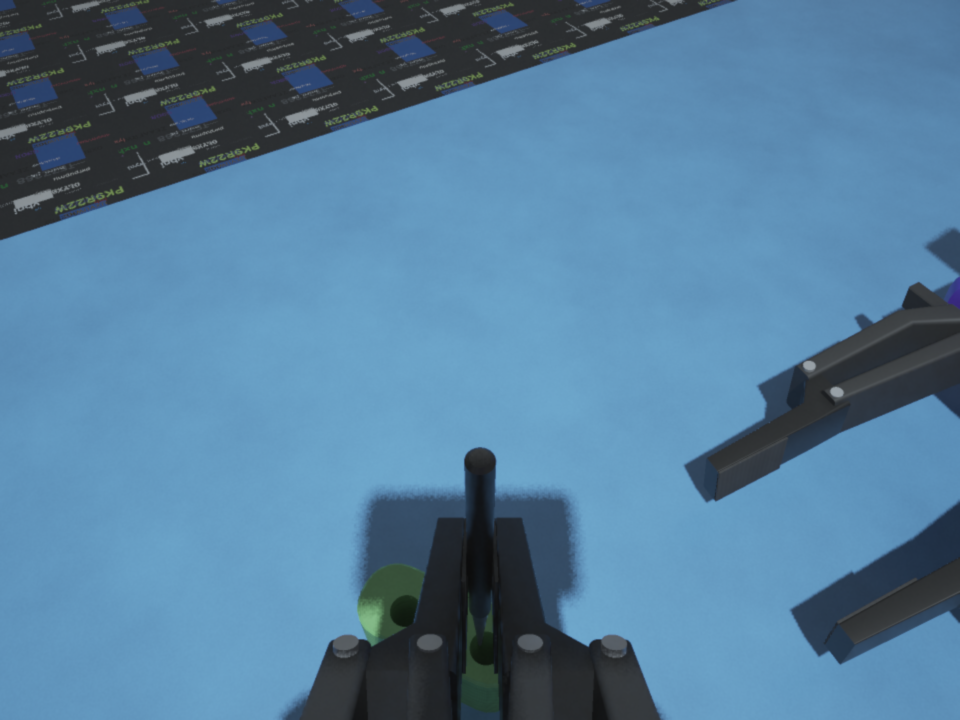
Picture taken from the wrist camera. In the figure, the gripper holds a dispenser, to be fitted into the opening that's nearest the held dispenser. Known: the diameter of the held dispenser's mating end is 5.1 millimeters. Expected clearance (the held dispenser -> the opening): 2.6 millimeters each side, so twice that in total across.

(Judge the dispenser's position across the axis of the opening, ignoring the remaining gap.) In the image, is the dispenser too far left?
Yes
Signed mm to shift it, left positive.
-1.9 mm
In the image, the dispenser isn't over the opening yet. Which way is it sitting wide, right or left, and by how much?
Left, 1.9 mm
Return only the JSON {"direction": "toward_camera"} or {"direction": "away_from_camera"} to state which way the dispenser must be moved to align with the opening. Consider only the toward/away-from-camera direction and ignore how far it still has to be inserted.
{"direction": "toward_camera"}
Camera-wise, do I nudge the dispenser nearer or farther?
nearer
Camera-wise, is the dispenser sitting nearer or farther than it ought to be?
farther
